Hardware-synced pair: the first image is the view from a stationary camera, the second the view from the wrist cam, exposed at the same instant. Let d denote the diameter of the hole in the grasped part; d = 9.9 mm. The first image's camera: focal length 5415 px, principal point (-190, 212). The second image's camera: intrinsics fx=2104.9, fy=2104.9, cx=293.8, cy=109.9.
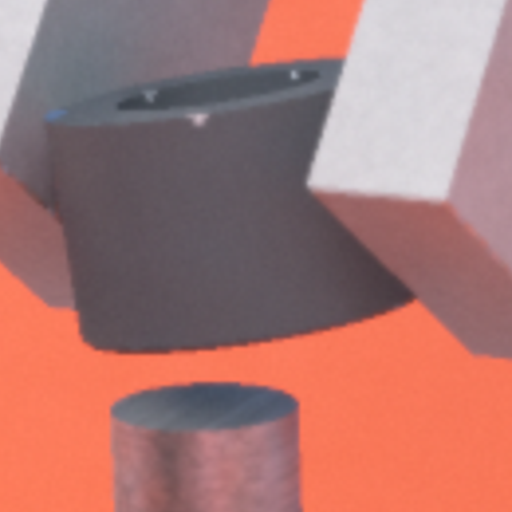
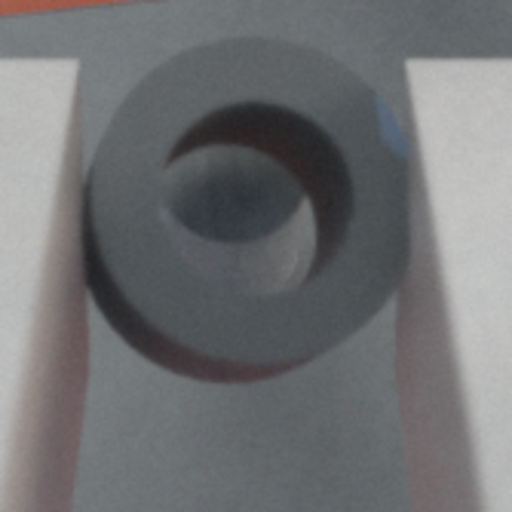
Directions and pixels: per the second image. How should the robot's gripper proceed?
Swing the grasped part's back end 8° to the left, pivoting on its leading end. Shift the grasped part 4.4 mm toward the top of the picture. Then slide it straight on.
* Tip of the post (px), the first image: (203, 406)
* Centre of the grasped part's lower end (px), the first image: (254, 316)
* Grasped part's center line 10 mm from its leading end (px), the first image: (221, 109)
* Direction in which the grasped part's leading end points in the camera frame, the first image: [0.16, 0.98, 0.13]
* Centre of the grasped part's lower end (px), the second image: (227, 232)
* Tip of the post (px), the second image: (232, 166)
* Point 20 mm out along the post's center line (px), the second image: (231, 81)
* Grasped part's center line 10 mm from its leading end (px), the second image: (254, 200)
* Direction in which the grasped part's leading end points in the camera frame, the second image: [-0.17, 0.22, 0.96]
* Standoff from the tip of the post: 3.4 mm
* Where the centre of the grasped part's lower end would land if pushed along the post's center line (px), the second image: (228, 243)
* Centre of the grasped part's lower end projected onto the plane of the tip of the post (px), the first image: (256, 384)
